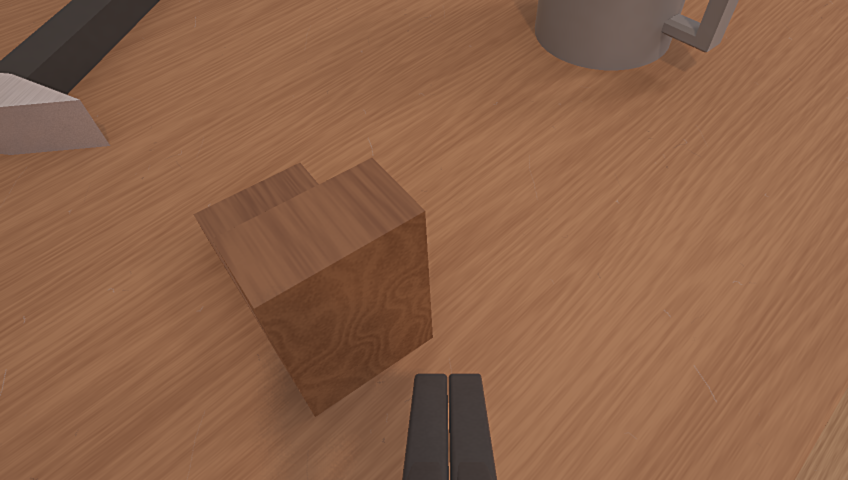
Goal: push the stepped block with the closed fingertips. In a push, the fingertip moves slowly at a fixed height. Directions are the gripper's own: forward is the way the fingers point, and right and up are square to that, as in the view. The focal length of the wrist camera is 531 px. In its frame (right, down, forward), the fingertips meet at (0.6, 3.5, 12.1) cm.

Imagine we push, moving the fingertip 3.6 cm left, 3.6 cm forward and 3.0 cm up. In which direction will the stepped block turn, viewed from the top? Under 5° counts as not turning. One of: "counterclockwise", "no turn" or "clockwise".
no turn

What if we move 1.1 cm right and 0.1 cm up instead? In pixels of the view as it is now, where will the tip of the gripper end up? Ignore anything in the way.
(495, 387)
